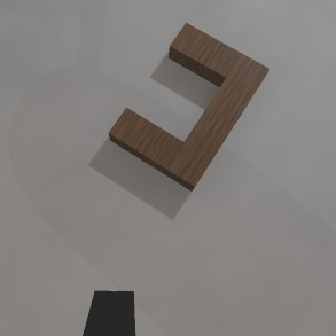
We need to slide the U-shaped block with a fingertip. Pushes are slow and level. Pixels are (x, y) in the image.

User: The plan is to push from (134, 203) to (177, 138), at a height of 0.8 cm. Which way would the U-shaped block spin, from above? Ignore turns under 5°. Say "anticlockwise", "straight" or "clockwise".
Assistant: straight
